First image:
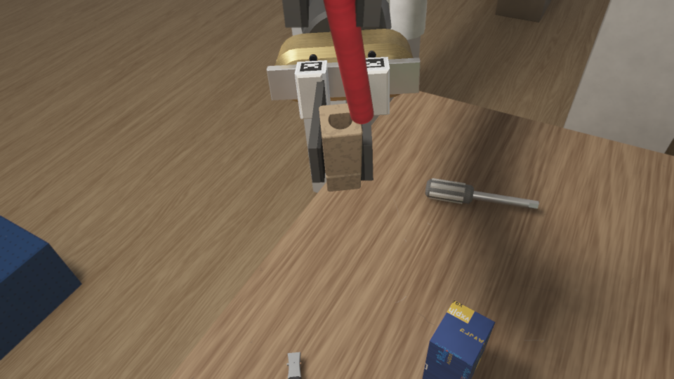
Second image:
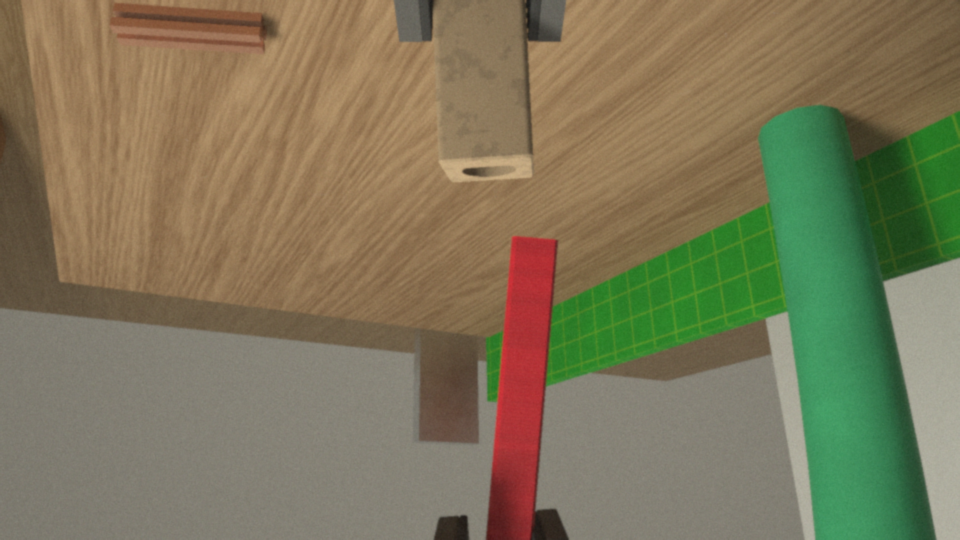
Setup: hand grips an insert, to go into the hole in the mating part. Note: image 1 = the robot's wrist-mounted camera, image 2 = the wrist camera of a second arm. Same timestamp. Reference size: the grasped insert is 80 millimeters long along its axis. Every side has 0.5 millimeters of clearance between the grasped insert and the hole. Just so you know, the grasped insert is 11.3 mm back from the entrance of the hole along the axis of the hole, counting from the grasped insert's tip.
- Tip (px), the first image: (362, 114)
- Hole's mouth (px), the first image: (340, 119)
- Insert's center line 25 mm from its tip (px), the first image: (353, 68)
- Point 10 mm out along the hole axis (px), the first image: (339, 102)
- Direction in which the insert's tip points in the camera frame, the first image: [0.16, 0.42, 0.89]
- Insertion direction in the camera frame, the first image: [0.03, 0.47, 0.88]
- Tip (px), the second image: (535, 238)
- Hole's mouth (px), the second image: (488, 170)
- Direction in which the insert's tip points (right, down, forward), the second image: [0.09, -1.00, 0.03]
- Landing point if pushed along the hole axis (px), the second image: (531, 177)
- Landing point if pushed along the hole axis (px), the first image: (361, 132)

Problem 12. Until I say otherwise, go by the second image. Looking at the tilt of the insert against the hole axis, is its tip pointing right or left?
Right

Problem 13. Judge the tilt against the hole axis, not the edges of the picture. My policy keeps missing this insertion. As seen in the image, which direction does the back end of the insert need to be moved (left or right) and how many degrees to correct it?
Right, 8 degrees

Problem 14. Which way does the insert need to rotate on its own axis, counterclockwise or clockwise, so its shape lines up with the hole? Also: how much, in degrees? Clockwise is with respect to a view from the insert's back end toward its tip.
5° counterclockwise

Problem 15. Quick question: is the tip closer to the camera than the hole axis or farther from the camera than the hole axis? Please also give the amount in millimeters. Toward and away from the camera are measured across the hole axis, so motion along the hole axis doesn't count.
6.8 mm farther

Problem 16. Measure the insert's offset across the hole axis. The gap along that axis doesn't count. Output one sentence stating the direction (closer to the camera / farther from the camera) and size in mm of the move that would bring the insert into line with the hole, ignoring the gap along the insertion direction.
Move it 6.8 mm closer to the camera.

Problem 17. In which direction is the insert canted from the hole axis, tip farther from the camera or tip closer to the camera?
Closer

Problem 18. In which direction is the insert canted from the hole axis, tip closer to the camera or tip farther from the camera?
Closer
